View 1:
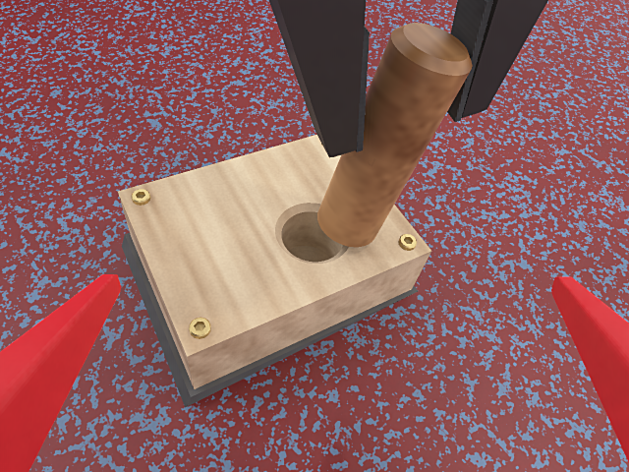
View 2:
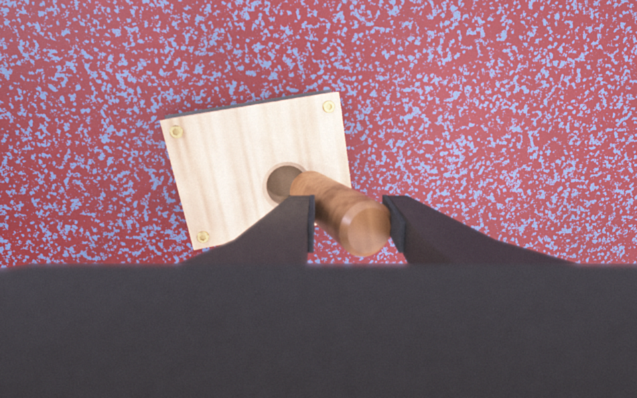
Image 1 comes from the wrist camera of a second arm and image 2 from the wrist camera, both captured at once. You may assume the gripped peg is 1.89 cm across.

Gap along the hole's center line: 1.4 mm
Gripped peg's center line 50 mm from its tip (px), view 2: [354, 221]
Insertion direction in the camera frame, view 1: [-0.12, 0.60, 0.79]
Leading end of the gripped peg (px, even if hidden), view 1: [345, 226]
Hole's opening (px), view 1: [313, 231]
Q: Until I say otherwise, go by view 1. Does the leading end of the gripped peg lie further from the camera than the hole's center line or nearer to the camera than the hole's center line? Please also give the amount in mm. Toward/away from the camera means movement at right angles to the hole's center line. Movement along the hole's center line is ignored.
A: Further, 3.5 mm
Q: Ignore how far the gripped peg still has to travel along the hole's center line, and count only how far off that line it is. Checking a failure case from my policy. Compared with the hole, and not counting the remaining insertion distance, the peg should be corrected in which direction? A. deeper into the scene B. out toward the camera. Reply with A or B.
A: B
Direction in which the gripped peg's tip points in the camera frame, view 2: [-0.34, -0.23, 0.91]
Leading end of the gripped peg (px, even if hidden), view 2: [308, 190]
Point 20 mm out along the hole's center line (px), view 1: [322, 186]
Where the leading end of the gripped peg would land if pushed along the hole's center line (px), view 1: [344, 229]
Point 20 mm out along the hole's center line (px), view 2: [292, 197]
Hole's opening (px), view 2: [287, 186]
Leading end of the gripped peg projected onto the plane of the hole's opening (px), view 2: [308, 189]
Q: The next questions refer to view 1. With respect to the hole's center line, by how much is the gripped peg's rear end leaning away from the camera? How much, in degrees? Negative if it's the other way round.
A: 6
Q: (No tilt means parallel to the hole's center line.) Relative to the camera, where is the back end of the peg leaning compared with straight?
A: Away from the camera
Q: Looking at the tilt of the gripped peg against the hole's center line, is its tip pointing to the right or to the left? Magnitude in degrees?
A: Left, 8°
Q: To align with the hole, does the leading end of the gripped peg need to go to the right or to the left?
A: Left
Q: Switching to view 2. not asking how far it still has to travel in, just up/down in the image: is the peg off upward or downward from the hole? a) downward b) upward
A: a
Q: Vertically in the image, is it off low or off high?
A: Low
